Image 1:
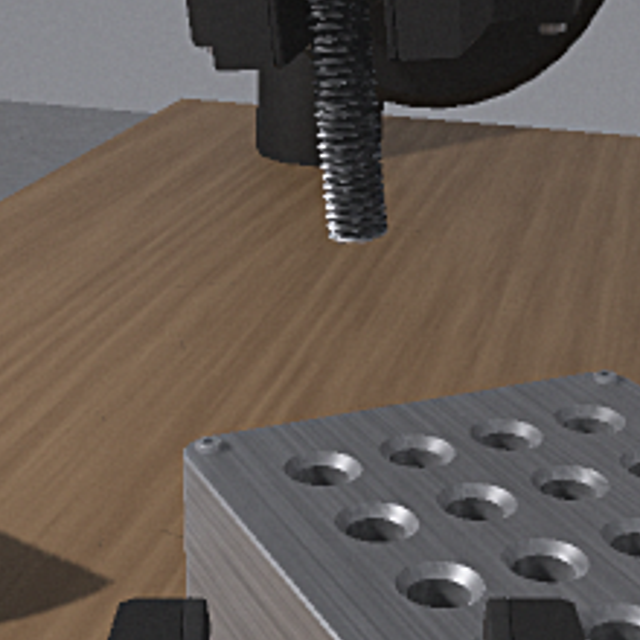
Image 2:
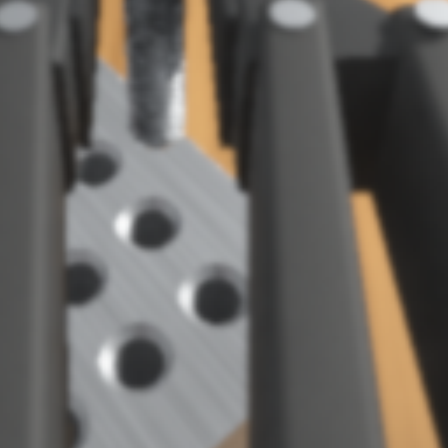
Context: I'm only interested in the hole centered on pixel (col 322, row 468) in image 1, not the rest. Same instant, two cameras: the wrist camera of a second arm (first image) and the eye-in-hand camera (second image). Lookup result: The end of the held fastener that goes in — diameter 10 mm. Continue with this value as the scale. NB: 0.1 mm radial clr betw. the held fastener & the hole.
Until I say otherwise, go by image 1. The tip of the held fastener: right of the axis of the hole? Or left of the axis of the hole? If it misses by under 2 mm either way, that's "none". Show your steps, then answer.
Lower end at (358, 234), hole at (322, 468)
Gap along the axis ≈ 45.4 mm
Pushed straight in, it lands at (349, 483)
Its miss has a component of 27.2 px right
Scale that way ≈ 5.55 px/mm
Offset = 27.2 / 5.55 = 4.9 mm
=> Right
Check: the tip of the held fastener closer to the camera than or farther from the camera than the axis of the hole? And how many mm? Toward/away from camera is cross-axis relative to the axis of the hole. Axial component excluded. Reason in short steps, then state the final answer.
Image 1: lower end at (358, 234), hole at (322, 468)
Image 2: lower end at (156, 128), hole at (215, 295)
Let g be the gap along the axis, d the offset away from image 1's camera, and s the offset to the right in image 1
s ≈ 4.9 mm
In image 1 it looks 38.0 mm out along the axis: 0.9 g + 0.45 d = 38.0
In image 2 it looks 27.6 mm out along the axis: 0.51 g - 0.86 d - 0.09 s = 27.6
Solving: g = 45.1 mm, d = -5.8 mm
=> Closer, 5.8 mm
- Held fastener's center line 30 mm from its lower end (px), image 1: (340, 41)
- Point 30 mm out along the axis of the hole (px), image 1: (326, 311)
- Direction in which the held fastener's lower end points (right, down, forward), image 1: [0.09, 0.87, 0.48]
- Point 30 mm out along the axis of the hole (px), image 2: (200, 203)
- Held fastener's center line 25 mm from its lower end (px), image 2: (154, 18)
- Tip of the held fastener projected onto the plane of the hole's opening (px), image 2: (184, 275)
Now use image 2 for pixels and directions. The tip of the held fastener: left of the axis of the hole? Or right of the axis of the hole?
Left
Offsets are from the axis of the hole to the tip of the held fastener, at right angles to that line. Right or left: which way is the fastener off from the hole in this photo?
It's off to the left.
